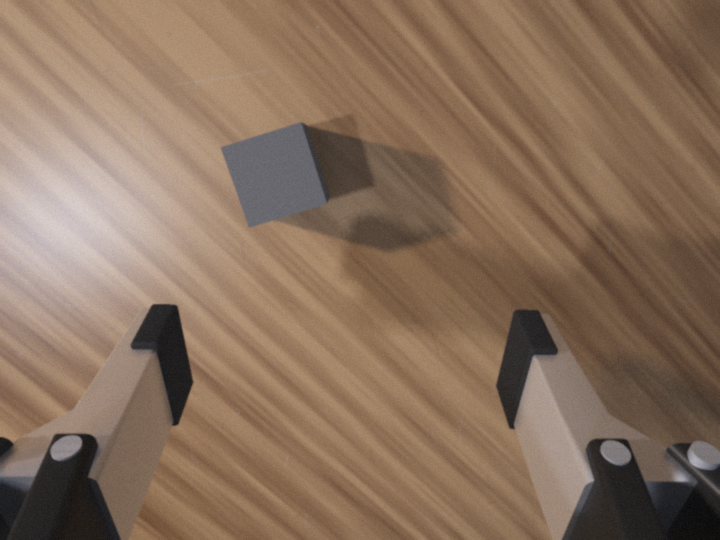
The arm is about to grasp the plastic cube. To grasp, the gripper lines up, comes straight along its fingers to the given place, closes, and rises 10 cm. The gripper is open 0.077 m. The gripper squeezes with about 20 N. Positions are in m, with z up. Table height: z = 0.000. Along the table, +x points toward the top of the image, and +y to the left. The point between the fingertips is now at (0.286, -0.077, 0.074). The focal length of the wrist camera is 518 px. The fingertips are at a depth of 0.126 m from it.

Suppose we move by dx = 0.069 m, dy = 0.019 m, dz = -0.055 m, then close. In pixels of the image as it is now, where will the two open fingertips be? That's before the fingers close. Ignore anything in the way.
(161, 75) and (406, 81)

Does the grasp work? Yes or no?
No
